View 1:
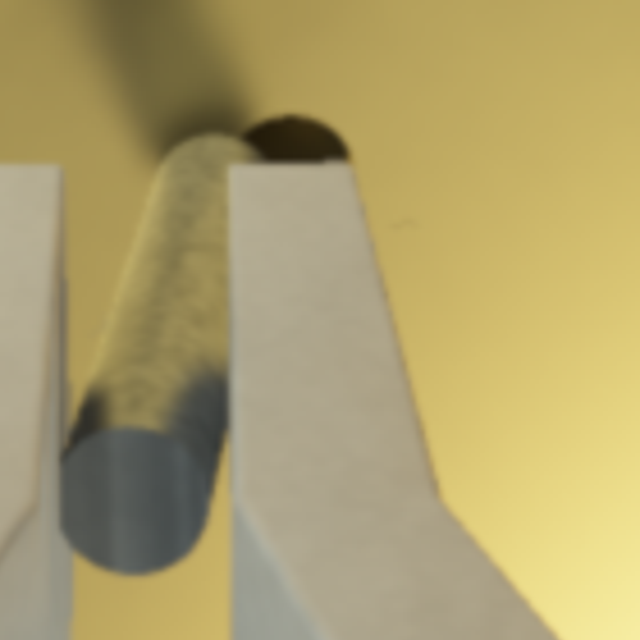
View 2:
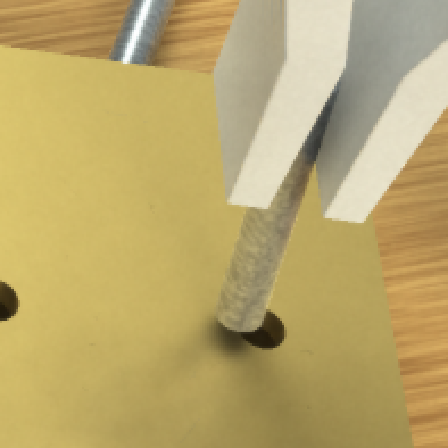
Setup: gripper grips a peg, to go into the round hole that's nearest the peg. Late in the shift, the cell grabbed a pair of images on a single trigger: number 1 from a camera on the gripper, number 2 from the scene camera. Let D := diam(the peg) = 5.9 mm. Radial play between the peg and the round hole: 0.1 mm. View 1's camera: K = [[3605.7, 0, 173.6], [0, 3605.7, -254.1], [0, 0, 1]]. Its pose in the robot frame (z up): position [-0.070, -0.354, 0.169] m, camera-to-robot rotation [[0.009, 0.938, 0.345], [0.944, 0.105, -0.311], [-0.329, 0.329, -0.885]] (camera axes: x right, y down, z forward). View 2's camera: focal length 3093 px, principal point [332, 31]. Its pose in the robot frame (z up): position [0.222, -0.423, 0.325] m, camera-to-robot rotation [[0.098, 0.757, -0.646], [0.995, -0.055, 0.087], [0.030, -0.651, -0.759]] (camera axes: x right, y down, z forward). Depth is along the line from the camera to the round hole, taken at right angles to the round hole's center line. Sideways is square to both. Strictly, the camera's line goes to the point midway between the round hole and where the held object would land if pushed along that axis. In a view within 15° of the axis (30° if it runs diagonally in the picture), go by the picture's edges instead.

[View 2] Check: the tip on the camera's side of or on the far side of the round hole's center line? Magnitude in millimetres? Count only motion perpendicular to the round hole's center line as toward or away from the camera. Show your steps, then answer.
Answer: View 2: tip at [238, 314], round hole at [261, 327]
View 1: tip at [215, 195], round hole at [290, 172]
Let g be the gap along the axis, d the offset away from view 2's camera, and s the offset to the right in view 2
s ≈ -3.1 mm
In view 2 it looks 0.0 mm out along the axis: 0.66 g + 0.75 d = 0.0
In view 1 it looks 0.9 mm out along the axis: 0.44 g - 0.77 d + 0.46 s = 0.9
Solving: g = 2.1 mm, d = -1.8 mm
Final answer: 1.8 mm to the camera's side
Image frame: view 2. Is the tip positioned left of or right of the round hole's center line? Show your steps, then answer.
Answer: Tip at [238, 314], round hole at [261, 327]
Gap along the axis ≈ 2.1 mm
Pushed straight in, it lands at [233, 324]
Its miss has a component of 26.1 px left
Scale that way ≈ 8.37 px/mm
Offset = 26.1 / 8.37 = 3.1 mm
Final answer: left
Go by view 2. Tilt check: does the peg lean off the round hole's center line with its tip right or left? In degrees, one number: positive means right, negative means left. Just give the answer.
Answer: +9
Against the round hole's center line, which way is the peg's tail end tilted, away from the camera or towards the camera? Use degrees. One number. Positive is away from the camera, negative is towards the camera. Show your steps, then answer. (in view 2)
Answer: If it were straight, the peg would be seen about 42° from end-on
It's seen about 48° from end-on
Its tail end leans 48 - 42 = 6° away from the camera, so its tip points towards the camera
Final answer: +6
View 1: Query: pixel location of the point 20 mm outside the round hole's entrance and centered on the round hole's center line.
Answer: [301, 380]
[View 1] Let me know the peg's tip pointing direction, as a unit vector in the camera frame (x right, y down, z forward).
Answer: [0.10, -0.18, 0.98]
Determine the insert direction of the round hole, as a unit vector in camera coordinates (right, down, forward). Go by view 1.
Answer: [0.01, -0.33, 0.94]
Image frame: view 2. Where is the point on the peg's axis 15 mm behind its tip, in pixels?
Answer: [268, 223]
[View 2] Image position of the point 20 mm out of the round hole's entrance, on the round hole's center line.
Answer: [318, 227]
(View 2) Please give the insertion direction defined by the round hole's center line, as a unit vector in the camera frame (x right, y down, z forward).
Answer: [-0.35, 0.64, 0.68]
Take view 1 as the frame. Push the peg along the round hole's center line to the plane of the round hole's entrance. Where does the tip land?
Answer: [215, 175]
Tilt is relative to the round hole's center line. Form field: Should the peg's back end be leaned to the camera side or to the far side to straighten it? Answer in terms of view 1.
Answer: The back end should be leaned 9° to the far side.
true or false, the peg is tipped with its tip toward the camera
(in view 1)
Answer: false
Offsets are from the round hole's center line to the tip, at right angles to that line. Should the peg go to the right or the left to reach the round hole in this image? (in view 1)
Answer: The right
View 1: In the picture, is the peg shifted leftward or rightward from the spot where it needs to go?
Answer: It's shifted leftward.
